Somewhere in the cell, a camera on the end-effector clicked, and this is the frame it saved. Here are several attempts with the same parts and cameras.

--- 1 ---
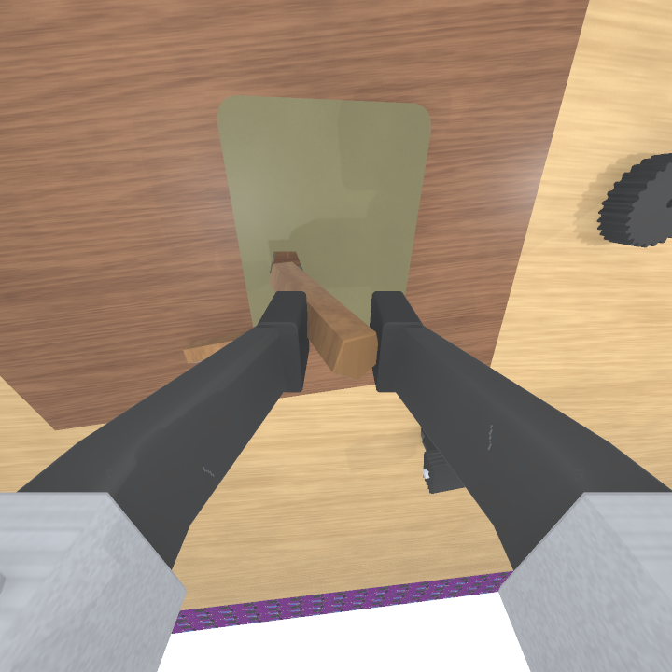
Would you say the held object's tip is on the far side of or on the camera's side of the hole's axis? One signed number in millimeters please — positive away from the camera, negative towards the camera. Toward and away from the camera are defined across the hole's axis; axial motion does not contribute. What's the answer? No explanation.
2.2

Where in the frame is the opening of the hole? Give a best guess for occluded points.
(286, 266)

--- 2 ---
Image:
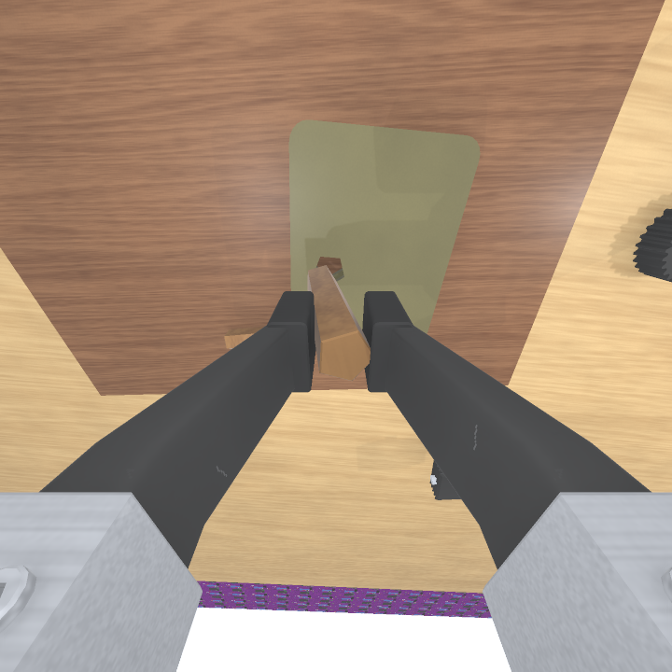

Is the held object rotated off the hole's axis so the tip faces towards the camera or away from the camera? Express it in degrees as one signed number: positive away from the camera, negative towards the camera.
4

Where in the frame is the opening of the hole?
(329, 270)

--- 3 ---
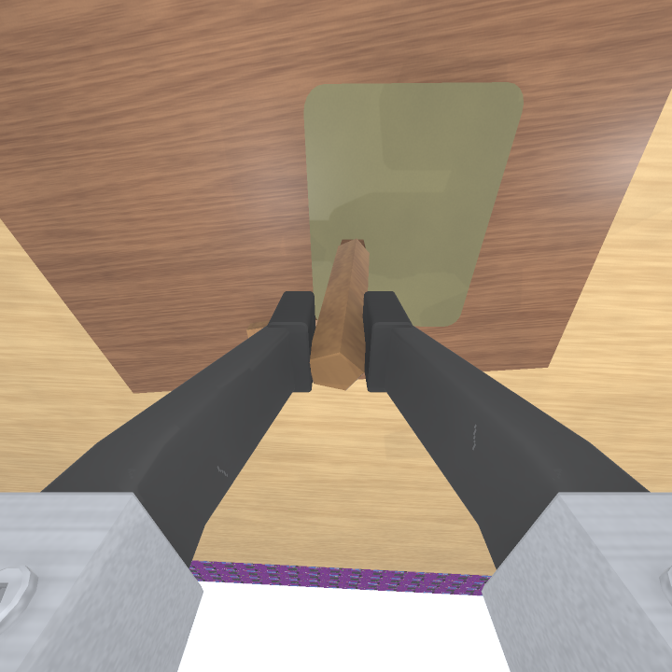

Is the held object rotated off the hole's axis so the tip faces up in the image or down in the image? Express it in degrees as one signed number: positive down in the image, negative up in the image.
-9

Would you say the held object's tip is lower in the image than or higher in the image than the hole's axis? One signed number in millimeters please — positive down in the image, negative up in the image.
-3.7

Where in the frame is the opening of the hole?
(352, 254)

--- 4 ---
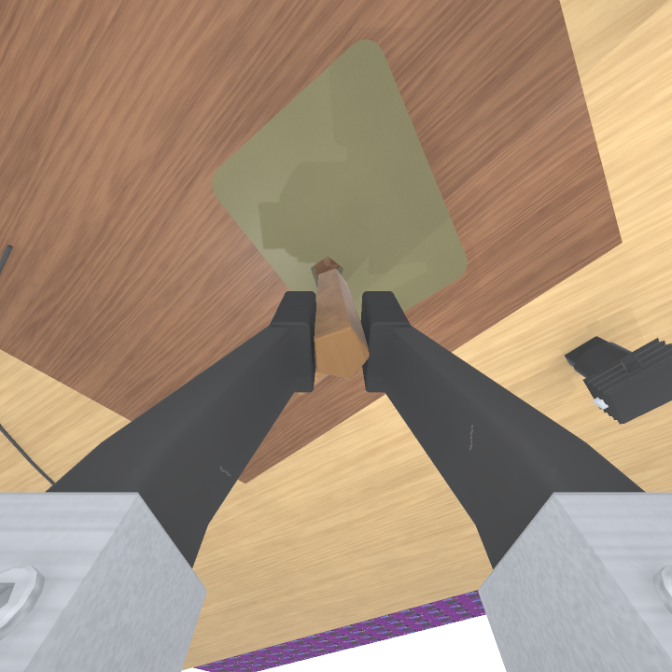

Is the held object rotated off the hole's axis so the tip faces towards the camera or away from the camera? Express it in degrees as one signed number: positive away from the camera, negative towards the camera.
3

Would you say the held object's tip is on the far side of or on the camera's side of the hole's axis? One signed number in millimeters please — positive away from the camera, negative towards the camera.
3.1

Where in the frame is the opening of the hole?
(327, 273)

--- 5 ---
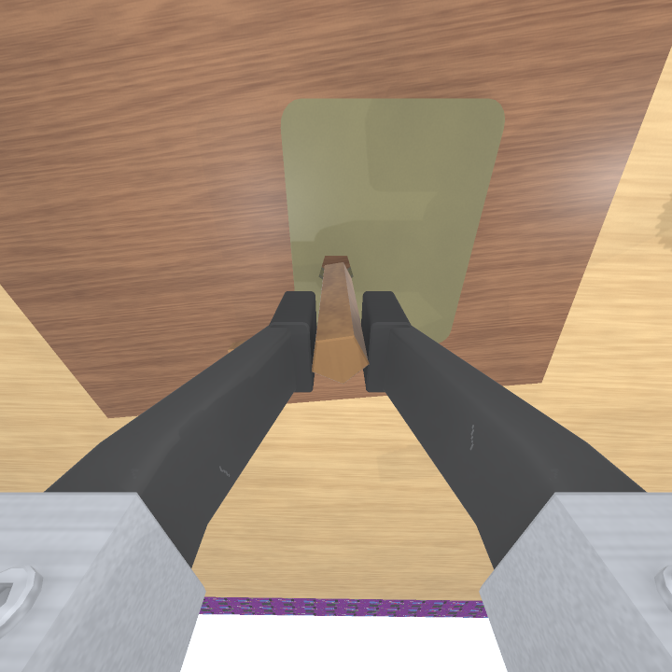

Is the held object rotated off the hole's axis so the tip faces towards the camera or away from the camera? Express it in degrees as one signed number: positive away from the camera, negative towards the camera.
1

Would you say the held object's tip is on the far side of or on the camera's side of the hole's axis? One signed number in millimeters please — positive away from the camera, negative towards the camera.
2.5

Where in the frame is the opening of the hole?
(336, 271)

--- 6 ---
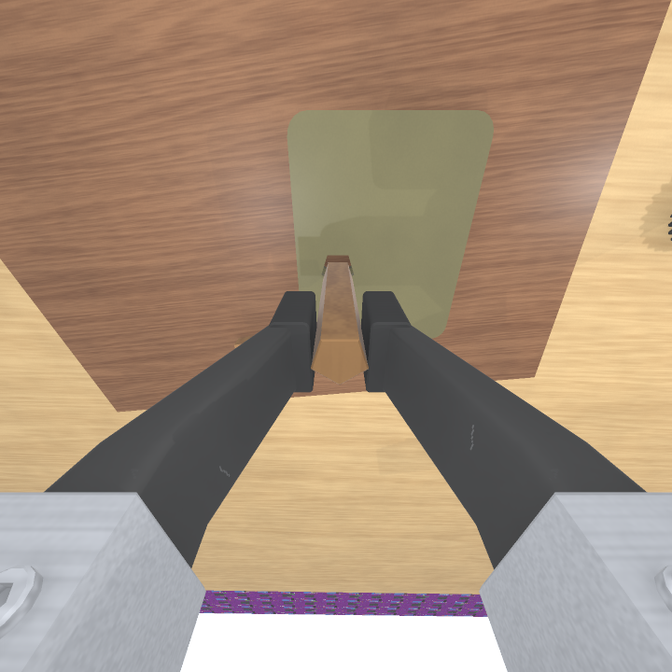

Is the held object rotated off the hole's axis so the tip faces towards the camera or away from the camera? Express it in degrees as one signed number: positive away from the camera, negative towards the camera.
0

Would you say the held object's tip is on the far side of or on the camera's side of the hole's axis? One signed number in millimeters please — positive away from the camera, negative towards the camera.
0.0

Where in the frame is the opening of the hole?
(337, 269)
